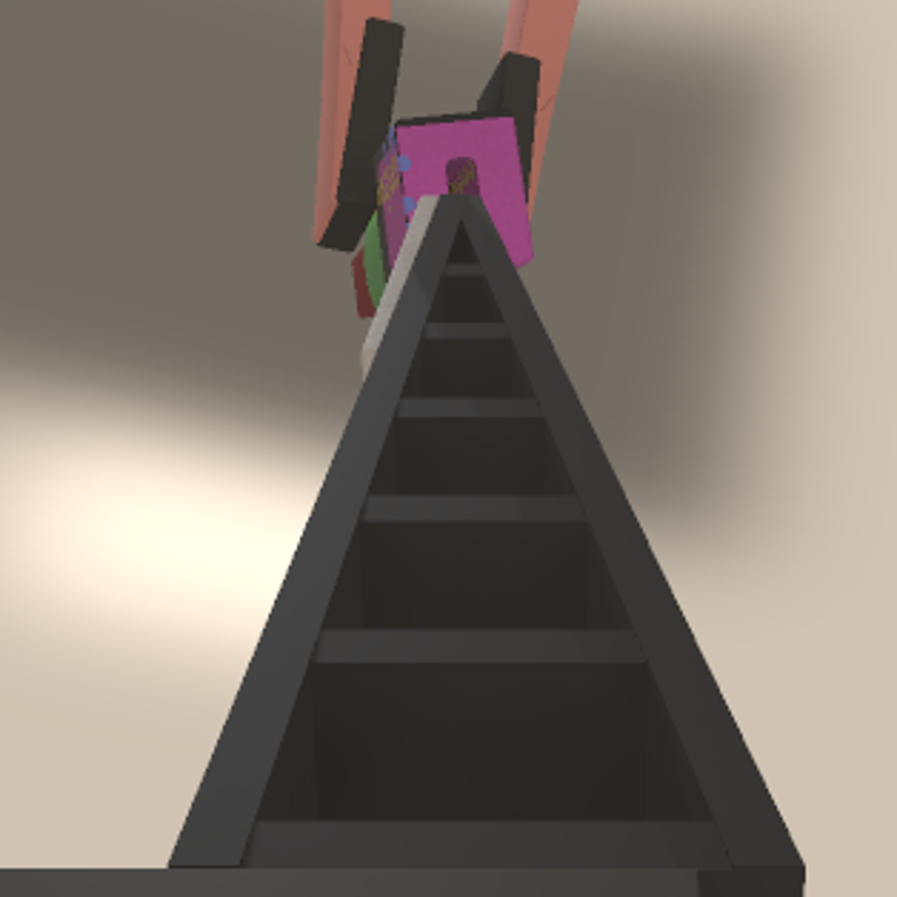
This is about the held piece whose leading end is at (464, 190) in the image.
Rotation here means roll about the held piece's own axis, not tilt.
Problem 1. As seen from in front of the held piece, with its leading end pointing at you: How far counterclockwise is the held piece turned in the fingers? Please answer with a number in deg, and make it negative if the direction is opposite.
18

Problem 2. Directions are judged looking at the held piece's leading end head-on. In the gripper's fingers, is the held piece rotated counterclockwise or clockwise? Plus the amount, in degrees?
Counterclockwise, 18°

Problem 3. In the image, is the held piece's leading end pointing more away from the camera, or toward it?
Toward

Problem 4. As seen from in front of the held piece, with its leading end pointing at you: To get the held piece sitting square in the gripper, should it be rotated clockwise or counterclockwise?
Clockwise
